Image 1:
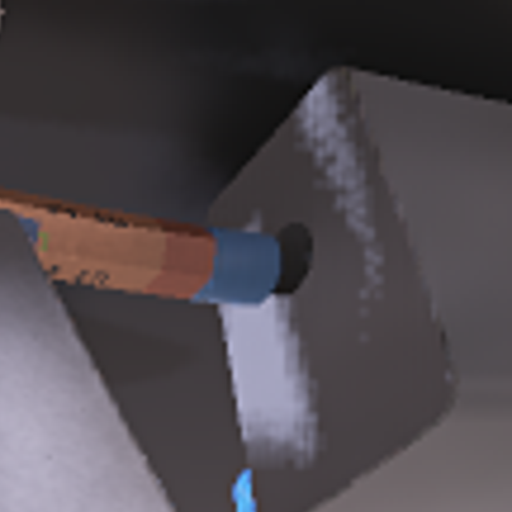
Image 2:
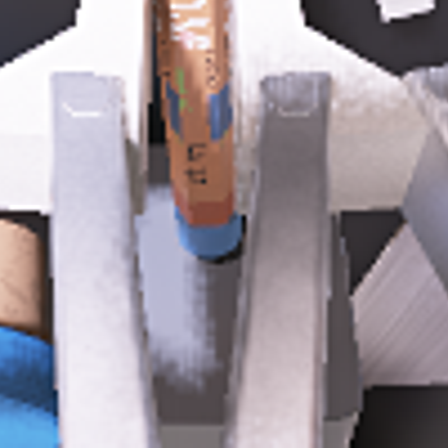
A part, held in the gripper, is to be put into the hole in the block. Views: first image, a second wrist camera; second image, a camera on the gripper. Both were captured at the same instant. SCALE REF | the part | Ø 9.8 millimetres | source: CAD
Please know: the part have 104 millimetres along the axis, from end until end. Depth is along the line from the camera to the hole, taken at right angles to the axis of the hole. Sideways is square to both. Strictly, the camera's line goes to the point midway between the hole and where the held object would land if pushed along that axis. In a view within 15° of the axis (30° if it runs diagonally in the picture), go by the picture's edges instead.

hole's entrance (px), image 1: (288, 259)
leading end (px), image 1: (265, 271)
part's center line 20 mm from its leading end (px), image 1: (129, 252)
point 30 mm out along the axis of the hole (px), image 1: (88, 222)
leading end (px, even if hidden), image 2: (209, 235)
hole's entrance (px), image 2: (218, 238)
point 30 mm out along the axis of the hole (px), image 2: (222, 138)
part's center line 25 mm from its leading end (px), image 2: (203, 152)
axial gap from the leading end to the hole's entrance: 0.003 m
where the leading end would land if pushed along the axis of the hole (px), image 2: (209, 244)
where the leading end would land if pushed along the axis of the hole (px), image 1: (283, 274)
